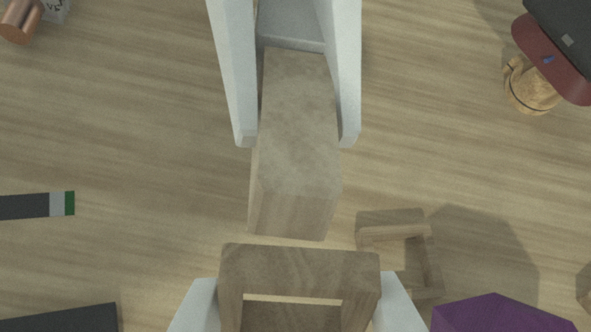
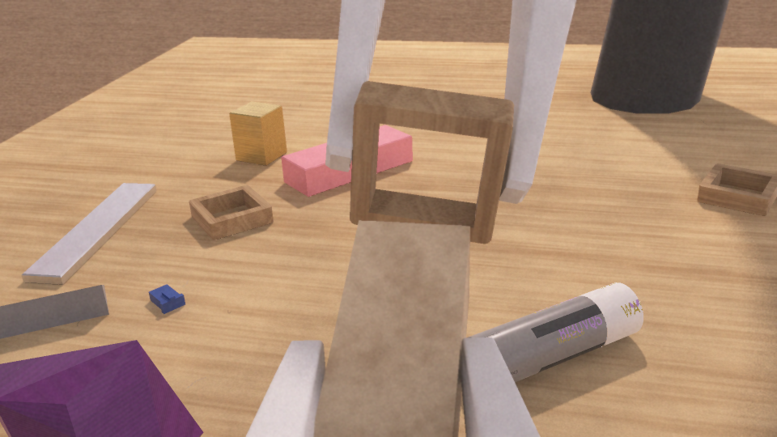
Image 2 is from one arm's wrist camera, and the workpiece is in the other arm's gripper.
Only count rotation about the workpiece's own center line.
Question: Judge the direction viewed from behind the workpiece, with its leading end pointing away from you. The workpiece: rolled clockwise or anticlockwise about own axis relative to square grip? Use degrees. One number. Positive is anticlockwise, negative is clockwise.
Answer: -6
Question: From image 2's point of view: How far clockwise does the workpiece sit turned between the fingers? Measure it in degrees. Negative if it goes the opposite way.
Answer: -6
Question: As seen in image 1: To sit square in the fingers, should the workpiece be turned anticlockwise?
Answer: yes
